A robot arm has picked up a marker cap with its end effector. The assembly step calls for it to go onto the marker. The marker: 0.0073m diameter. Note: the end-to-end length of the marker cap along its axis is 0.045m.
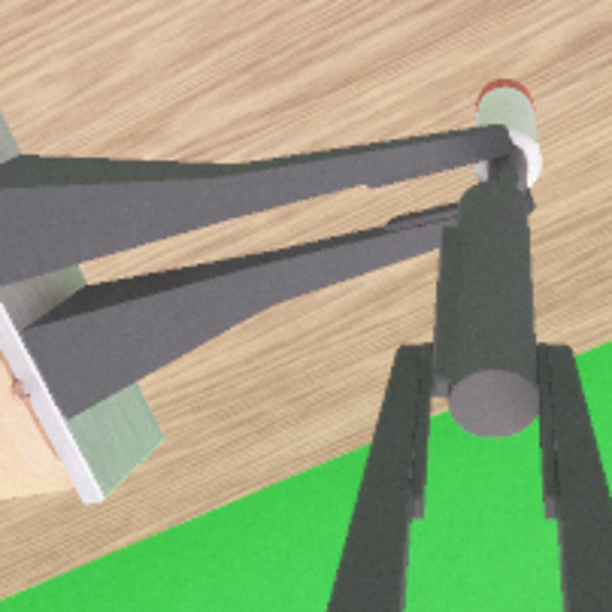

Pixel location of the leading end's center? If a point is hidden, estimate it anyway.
[492, 209]
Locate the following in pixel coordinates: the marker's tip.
[508, 190]
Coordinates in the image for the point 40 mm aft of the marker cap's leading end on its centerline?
[493, 376]
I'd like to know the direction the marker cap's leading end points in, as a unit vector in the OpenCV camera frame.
[-0.02, -0.53, 0.85]
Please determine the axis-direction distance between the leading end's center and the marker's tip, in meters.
0.002 m
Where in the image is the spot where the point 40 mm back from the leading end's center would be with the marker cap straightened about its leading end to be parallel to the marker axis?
[492, 305]
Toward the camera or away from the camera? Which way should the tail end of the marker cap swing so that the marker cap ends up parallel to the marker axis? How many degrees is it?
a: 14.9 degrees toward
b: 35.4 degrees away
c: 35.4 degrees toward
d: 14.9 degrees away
a
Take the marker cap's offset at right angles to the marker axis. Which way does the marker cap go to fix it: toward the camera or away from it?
Toward the camera, 2 mm.
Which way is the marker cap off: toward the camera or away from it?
Away from the camera, 2 mm.
